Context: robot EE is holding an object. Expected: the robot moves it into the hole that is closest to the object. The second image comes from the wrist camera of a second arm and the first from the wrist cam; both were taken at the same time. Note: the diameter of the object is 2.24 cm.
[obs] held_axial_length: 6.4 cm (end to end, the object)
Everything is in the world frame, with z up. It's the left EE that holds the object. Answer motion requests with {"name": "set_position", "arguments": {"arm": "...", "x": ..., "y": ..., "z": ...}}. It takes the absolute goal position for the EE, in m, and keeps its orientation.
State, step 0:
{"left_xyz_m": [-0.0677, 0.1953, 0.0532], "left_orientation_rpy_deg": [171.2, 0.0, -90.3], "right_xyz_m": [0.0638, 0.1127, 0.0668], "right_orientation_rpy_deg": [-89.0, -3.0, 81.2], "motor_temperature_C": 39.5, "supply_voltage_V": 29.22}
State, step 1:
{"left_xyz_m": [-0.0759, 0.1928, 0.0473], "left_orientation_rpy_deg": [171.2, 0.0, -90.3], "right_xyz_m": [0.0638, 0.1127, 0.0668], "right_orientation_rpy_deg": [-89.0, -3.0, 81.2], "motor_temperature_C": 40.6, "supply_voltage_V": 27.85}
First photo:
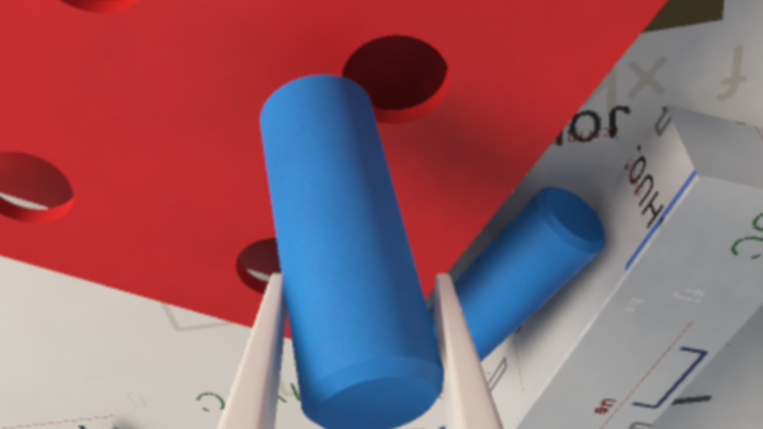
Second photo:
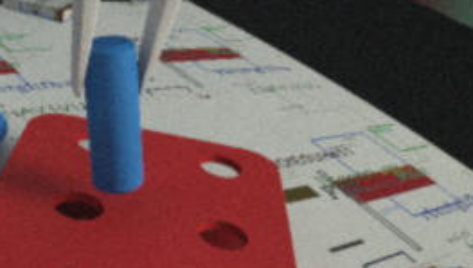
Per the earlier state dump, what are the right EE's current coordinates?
[0.0638, 0.1127, 0.0668]
